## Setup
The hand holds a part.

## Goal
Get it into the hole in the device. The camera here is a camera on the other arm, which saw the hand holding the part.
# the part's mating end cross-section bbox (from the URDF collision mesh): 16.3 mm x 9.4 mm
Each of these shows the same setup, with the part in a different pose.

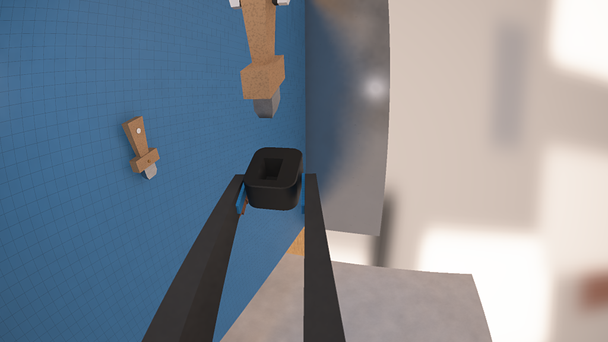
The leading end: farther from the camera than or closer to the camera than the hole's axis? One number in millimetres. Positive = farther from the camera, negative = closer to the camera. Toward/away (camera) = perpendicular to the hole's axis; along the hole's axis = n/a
7.9
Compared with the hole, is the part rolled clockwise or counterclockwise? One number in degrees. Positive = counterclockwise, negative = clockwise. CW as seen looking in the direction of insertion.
0
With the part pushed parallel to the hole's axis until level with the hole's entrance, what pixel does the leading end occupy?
[274, 159]
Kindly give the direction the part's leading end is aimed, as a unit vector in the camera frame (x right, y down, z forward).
[0.03, 0.81, 0.59]
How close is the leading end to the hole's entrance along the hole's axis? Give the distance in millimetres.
29.5 mm

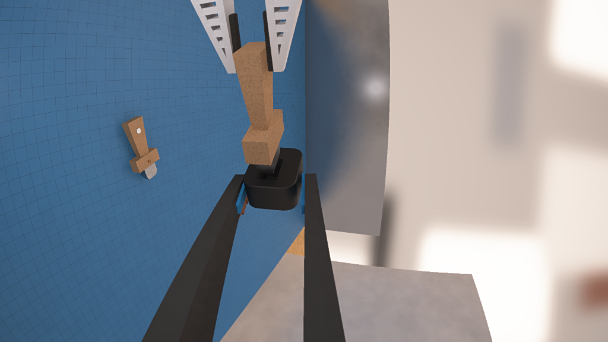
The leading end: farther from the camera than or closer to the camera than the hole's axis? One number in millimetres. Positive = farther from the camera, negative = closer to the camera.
0.0
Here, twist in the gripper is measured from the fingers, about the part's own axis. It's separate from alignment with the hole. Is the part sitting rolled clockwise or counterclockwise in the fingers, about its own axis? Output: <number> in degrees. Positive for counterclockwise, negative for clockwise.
0
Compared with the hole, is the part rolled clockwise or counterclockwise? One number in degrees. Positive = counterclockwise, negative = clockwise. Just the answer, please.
0
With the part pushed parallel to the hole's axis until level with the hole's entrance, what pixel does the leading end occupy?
[269, 168]
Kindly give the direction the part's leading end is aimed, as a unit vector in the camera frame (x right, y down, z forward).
[0.04, 0.77, 0.64]
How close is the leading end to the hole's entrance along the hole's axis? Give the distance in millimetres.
1.1 mm

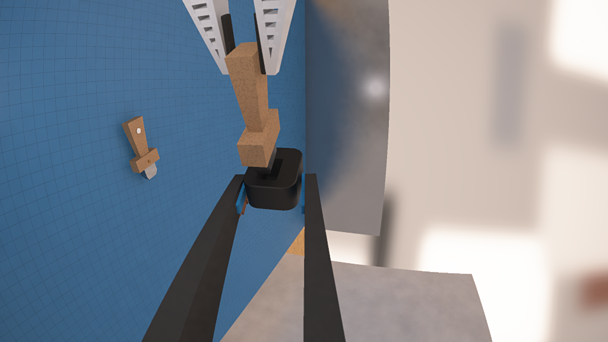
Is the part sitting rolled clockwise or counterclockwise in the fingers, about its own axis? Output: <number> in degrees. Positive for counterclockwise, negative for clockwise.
8
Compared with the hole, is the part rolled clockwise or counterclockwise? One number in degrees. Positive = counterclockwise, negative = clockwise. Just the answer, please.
0
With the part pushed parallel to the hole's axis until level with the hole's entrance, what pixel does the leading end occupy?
[266, 168]
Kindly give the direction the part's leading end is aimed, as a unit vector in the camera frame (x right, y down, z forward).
[0.05, 0.73, 0.68]
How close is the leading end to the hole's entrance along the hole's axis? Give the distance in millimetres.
1.6 mm

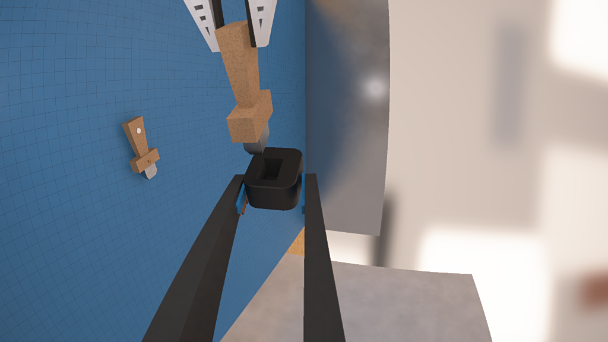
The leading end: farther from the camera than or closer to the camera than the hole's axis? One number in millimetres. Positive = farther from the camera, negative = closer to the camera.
4.0
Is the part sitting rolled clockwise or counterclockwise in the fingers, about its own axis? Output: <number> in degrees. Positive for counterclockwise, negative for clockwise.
0
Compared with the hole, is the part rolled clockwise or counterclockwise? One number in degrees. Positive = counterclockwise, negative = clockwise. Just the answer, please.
0
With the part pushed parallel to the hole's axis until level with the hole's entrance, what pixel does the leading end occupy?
[261, 165]
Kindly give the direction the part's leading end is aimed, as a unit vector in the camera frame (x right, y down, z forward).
[0.07, 0.77, 0.63]
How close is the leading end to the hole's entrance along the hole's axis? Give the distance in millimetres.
11.7 mm

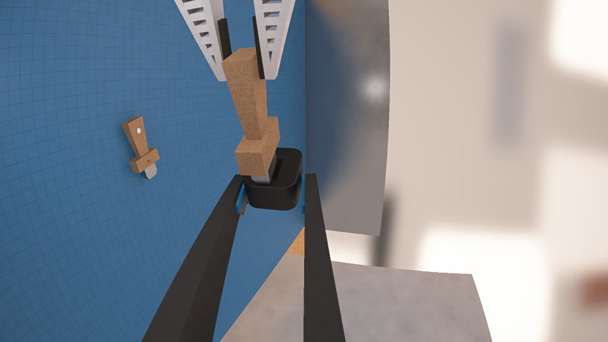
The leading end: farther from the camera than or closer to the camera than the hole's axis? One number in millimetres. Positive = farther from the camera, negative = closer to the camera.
-6.5
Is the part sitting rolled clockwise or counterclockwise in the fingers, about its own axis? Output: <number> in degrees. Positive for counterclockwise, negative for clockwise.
0
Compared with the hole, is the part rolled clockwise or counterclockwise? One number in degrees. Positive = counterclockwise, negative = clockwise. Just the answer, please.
0
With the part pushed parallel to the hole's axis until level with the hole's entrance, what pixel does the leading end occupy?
[266, 176]
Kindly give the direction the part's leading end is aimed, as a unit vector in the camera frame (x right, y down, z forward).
[0.06, 0.77, 0.64]
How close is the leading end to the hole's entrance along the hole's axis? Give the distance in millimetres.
0.2 mm

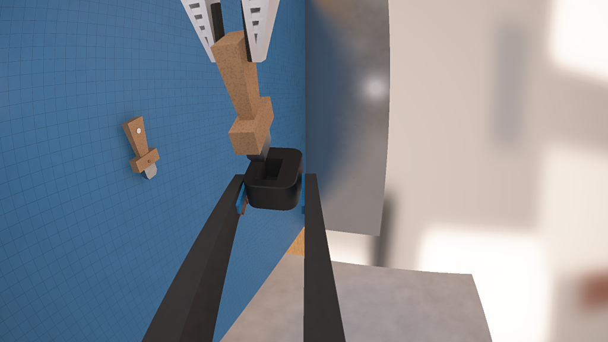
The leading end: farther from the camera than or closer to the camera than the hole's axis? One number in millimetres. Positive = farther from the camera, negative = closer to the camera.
3.7
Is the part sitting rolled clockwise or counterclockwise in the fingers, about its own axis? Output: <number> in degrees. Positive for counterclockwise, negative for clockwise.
12
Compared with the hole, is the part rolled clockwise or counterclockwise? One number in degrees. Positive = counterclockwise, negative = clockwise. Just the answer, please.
0
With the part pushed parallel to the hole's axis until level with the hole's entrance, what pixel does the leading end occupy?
[263, 165]
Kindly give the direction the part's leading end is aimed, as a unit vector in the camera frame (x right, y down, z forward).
[0.10, 0.71, 0.69]
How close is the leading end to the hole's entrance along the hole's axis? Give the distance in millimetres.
7.3 mm

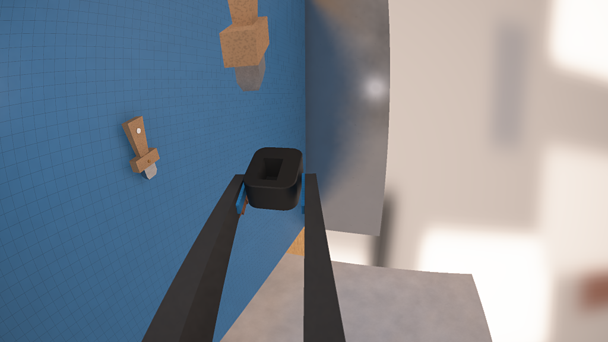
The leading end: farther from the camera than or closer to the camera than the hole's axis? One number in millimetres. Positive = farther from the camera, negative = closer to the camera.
-7.3
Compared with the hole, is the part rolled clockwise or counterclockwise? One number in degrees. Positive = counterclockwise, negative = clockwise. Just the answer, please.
7
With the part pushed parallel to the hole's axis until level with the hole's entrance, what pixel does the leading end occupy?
[267, 177]
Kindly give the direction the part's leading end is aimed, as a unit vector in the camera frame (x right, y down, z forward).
[0.03, 0.76, 0.65]
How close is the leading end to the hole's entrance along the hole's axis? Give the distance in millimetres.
51.7 mm

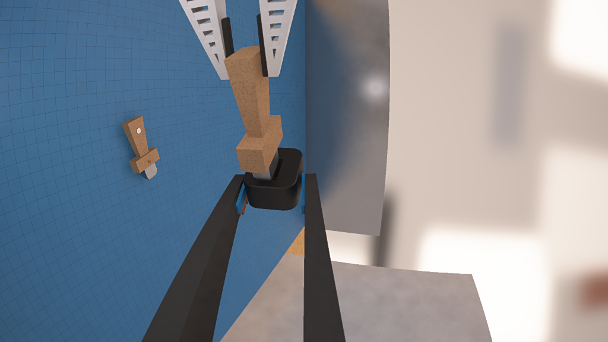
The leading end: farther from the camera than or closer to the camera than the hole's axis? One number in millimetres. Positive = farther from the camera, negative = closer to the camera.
-4.9
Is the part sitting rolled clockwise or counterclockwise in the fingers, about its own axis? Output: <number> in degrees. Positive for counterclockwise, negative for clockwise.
-6
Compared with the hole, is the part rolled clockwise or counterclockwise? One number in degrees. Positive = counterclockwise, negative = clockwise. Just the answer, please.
-2
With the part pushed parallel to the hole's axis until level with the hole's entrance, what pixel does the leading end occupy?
[267, 174]
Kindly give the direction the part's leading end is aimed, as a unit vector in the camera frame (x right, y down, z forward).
[0.06, 0.77, 0.63]
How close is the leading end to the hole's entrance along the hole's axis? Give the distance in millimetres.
0.3 mm
